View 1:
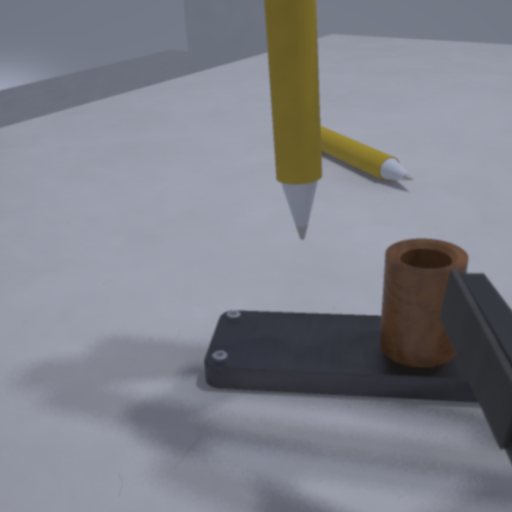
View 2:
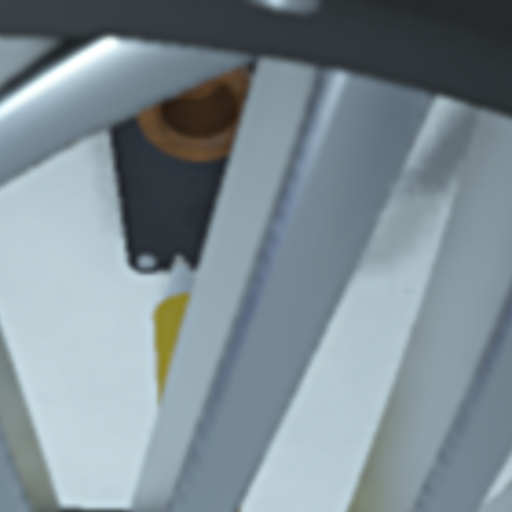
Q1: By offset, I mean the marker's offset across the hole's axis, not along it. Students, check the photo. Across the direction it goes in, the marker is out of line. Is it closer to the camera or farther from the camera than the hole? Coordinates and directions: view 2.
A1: Farther

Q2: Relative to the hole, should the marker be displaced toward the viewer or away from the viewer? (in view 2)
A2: Toward the viewer

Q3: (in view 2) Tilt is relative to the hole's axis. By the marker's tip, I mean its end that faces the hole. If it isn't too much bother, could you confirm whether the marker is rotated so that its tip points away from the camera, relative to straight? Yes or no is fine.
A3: No

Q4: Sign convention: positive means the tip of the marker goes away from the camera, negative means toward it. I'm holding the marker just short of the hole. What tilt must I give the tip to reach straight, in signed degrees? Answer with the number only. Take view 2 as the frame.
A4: 2

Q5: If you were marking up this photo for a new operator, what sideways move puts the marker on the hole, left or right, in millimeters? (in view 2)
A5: Right, 10.9 mm

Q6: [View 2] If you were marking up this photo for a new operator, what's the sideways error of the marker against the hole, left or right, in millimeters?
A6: Left, 10.9 mm
